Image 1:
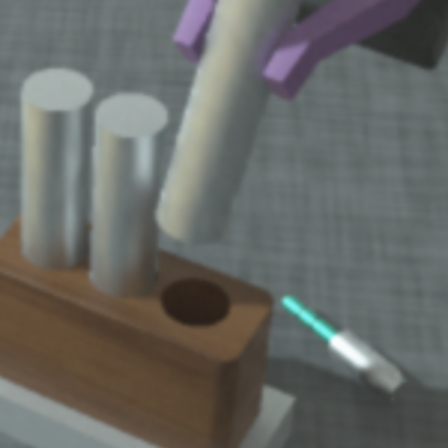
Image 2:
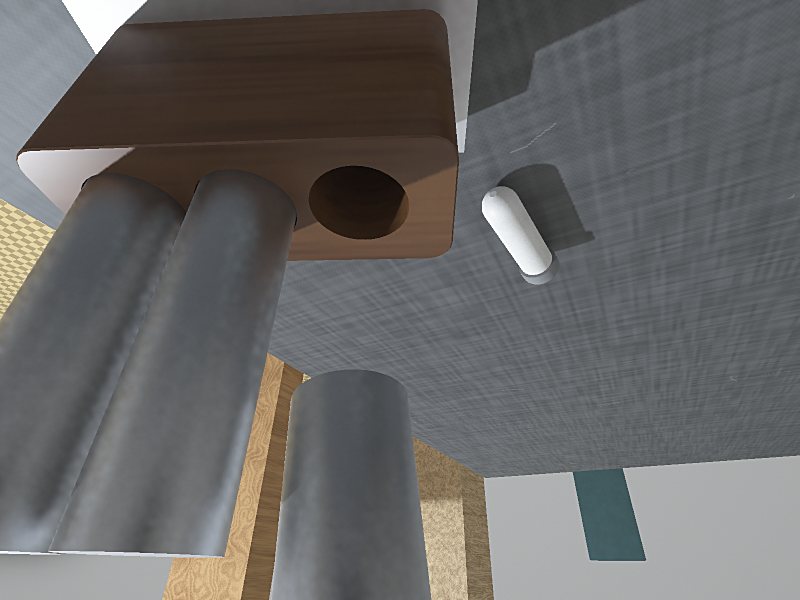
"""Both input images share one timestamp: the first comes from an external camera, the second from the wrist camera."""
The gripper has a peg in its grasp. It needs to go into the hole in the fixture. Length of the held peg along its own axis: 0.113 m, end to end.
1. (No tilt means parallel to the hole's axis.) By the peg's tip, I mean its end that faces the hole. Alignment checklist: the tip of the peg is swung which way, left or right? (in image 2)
left
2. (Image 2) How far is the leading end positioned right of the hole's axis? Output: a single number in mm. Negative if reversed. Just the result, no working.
2.1
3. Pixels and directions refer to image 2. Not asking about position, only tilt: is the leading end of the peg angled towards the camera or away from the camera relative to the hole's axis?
Away
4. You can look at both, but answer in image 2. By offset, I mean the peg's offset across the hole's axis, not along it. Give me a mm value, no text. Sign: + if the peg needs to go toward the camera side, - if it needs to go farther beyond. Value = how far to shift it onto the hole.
10.1
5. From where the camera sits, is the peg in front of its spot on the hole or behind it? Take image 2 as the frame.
behind
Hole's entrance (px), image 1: [195, 302]
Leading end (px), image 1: [191, 222]
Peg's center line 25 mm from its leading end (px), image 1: [209, 163]
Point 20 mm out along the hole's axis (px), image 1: [199, 262]
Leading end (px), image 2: [350, 402]
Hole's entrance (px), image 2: [359, 206]
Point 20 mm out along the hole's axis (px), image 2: [352, 270]
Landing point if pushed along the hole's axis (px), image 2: [364, 234]
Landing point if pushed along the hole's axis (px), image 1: [183, 320]
